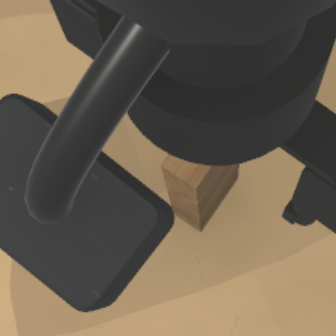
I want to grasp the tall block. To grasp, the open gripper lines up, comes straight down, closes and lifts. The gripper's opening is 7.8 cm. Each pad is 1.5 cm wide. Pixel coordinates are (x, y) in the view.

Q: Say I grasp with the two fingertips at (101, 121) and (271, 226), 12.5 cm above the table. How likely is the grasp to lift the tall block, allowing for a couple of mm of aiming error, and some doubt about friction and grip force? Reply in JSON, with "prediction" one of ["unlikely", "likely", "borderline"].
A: {"prediction": "borderline"}
